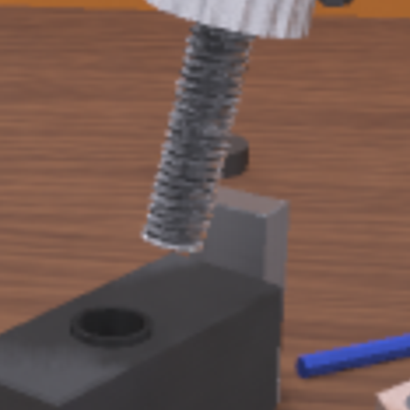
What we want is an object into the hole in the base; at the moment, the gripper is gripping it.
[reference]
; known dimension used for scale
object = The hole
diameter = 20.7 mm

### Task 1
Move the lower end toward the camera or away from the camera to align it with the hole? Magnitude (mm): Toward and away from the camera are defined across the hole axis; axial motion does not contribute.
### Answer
Unclear from this view: somewhere between 11 mm toward and 1 mm away. A closer look or another angle would help.

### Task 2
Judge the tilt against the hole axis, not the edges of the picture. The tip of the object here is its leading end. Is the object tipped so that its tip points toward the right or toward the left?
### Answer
Its tip points toward the left.

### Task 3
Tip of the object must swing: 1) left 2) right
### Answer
2

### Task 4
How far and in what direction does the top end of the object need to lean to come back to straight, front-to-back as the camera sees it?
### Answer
6° toward the camera

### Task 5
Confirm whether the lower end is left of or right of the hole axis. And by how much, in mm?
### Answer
right, 18 mm

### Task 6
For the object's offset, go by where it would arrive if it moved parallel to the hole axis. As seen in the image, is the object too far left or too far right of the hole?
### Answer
Too far right
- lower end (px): [172, 242]
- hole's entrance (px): [111, 322]
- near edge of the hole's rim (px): [111, 336]
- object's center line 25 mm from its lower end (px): [191, 162]
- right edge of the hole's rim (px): [145, 323]
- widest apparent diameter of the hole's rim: 67 px
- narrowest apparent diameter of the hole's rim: 28 px
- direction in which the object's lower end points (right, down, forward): [-0.20, 0.91, 0.36]
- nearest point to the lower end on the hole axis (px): [112, 247]
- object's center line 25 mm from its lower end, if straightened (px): [174, 163]
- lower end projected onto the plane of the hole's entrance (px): [170, 317]
